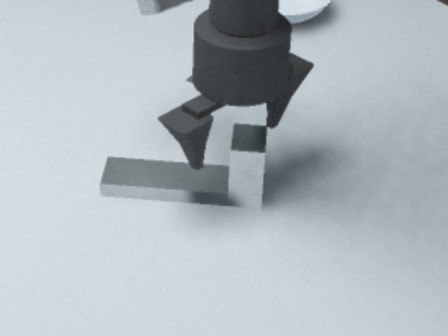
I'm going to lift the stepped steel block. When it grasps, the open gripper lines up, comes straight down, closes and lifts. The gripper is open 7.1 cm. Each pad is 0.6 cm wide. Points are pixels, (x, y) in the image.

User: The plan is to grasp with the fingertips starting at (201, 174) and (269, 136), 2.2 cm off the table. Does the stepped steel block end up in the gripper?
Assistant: No
